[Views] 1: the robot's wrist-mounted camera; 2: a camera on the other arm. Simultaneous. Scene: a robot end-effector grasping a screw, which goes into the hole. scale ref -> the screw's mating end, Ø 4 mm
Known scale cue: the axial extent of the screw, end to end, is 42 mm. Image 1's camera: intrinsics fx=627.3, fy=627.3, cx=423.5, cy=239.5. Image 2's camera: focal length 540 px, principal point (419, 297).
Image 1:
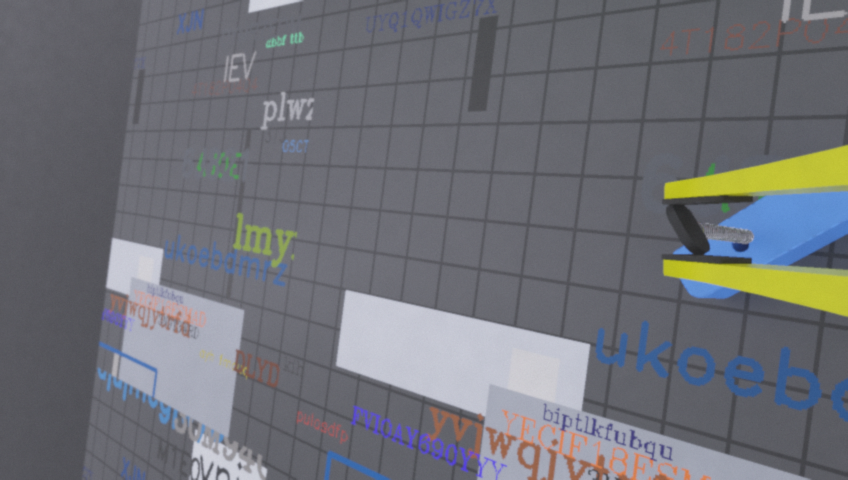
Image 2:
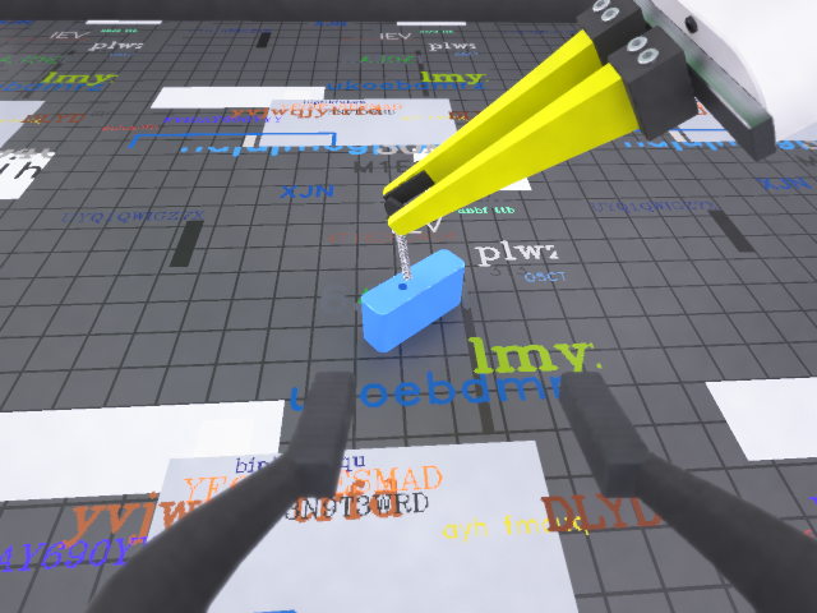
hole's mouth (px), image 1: (740, 244)
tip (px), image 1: (746, 236)
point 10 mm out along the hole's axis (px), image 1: (731, 241)
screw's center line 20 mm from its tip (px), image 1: (717, 232)
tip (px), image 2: (407, 277)
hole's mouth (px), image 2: (403, 286)
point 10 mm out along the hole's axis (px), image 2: (403, 269)
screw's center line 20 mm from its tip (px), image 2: (402, 244)
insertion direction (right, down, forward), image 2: [-0.03, 0.72, 0.70]
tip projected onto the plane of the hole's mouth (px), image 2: (407, 283)
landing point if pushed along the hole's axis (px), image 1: (749, 237)
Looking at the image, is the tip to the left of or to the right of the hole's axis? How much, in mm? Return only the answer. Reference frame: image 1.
2.5 mm right
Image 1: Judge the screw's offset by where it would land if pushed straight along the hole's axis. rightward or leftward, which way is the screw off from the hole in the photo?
rightward
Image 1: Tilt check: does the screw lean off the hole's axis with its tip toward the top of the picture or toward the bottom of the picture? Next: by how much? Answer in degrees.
1° up
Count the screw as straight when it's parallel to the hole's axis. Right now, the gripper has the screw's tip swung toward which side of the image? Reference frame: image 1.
Right
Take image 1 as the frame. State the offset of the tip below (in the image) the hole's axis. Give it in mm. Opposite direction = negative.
-1.7
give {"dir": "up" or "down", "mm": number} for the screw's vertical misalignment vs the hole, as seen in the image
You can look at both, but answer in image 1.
{"dir": "up", "mm": 1.7}
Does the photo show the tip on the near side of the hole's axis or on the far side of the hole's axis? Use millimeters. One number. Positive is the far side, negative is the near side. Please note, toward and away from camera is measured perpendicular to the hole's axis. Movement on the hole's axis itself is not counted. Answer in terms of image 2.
2.3
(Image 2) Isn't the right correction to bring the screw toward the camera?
Yes
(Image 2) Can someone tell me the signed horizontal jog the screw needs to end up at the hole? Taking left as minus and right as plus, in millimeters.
-2.0 mm
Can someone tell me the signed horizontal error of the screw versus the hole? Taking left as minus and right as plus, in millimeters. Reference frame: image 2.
+2.0 mm
